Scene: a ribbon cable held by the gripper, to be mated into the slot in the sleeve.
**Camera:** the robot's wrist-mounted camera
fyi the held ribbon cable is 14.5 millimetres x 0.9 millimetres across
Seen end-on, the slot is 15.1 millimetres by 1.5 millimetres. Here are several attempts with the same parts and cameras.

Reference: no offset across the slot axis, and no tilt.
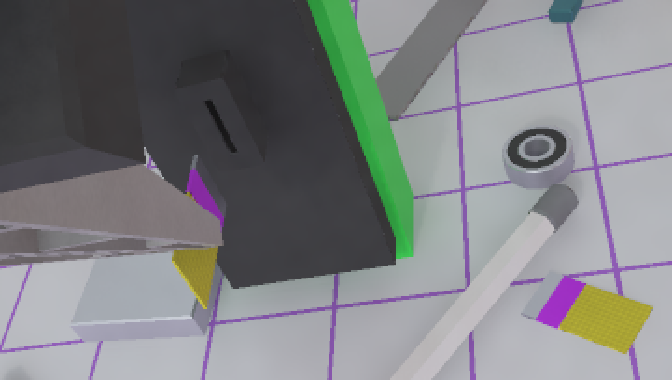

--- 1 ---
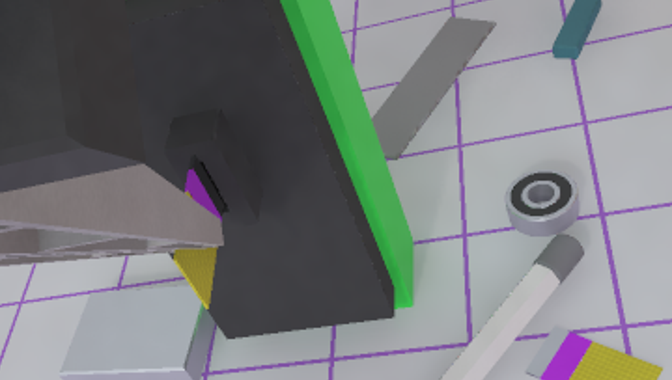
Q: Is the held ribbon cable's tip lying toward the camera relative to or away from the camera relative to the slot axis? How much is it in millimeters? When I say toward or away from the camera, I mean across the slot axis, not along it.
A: Toward, 2.1 mm
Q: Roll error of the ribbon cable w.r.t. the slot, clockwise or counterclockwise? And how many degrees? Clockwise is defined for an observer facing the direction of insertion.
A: 0°
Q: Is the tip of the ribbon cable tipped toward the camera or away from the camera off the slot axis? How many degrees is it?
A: Away, 1°
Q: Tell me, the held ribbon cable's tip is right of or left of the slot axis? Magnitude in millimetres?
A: Left, 1.2 mm
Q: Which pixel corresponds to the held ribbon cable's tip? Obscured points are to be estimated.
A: [208, 180]
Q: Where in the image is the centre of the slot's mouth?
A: [212, 188]

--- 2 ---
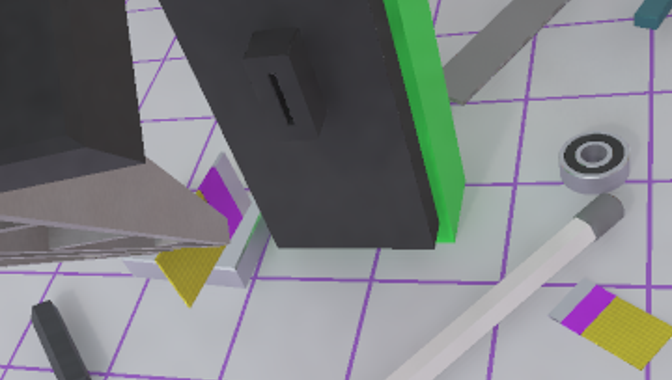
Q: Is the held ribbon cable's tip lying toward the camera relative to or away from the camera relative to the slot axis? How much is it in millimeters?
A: Toward, 4.8 mm
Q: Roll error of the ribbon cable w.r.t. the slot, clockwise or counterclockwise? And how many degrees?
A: Counterclockwise, 2°
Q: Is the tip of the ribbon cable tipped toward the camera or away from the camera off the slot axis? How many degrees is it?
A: Toward, 6°
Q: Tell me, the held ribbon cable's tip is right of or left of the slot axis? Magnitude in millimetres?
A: Left, 3.1 mm
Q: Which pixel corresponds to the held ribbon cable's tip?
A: [236, 177]
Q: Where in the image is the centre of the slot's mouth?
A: [281, 100]

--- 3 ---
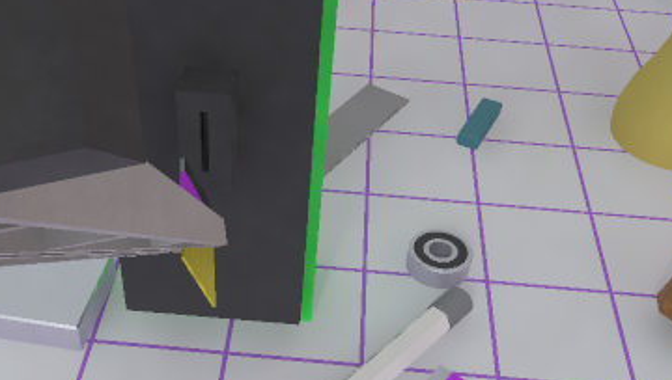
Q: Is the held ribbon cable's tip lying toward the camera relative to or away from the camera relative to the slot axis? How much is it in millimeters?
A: Away, 2.9 mm
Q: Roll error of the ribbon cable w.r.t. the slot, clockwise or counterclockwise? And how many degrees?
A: Counterclockwise, 21°
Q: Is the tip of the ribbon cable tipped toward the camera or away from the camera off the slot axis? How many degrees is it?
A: 0°
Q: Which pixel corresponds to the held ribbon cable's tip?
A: [197, 183]
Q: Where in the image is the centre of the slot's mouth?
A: [204, 143]

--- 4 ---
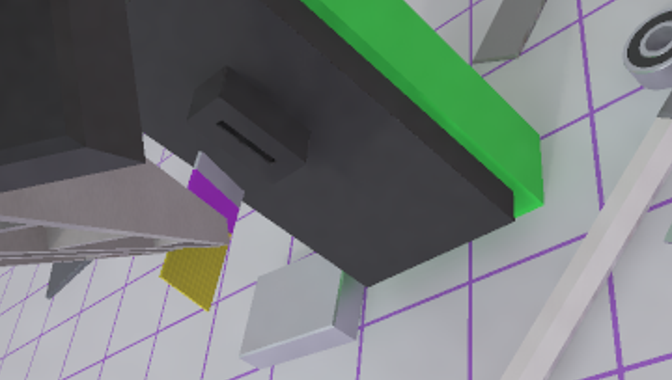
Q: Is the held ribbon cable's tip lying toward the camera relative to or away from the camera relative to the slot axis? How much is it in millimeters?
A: Toward, 2.4 mm
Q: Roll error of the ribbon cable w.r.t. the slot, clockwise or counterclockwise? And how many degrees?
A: Clockwise, 16°
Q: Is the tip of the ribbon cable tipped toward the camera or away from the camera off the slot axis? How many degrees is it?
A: Toward, 11°
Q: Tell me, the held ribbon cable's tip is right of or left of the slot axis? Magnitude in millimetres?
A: Left, 3.7 mm
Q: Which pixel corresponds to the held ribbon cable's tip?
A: [222, 172]
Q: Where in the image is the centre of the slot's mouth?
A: [247, 143]

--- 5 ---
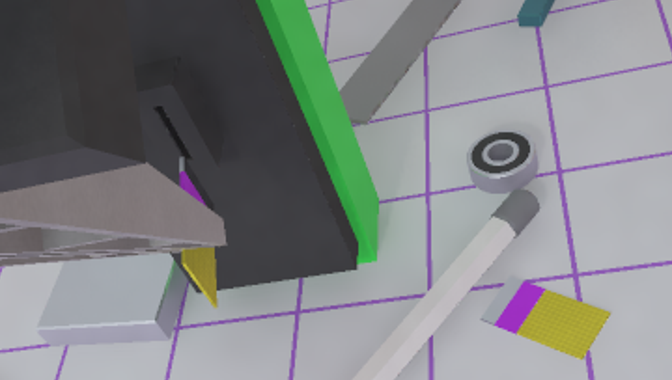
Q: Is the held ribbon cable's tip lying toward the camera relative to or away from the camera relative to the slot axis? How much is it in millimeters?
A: Toward, 2.5 mm
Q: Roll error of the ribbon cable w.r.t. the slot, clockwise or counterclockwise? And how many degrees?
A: 0°
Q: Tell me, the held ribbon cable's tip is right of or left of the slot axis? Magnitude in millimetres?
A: Right, 6.8 mm
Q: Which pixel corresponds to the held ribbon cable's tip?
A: [196, 181]
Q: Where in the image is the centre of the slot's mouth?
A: [173, 134]

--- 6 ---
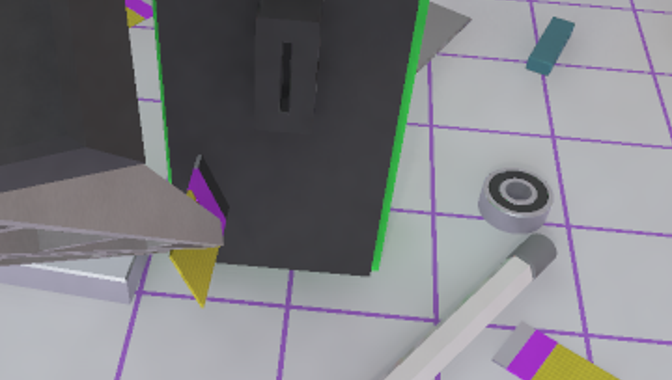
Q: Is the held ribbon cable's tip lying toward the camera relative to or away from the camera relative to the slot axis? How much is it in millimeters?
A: Away, 27.6 mm
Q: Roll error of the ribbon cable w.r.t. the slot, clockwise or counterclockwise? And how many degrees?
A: Counterclockwise, 21°
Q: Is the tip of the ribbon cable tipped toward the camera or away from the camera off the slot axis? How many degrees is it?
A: Away, 1°
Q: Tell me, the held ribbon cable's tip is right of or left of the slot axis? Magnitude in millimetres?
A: Left, 9.9 mm
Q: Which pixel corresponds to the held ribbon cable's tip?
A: [214, 181]
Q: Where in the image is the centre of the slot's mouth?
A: [285, 79]

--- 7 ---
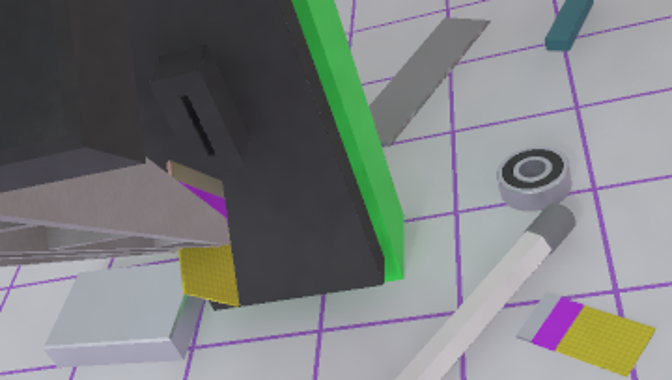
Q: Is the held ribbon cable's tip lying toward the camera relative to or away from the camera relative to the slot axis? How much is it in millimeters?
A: Away, 2.4 mm
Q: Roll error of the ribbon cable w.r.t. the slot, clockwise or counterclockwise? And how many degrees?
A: Counterclockwise, 21°
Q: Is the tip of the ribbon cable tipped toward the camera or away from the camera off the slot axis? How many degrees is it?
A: Toward, 18°
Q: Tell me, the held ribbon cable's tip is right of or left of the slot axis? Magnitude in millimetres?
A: Right, 1.8 mm
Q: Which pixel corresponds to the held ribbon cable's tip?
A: [195, 171]
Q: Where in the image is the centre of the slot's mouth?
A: [198, 126]
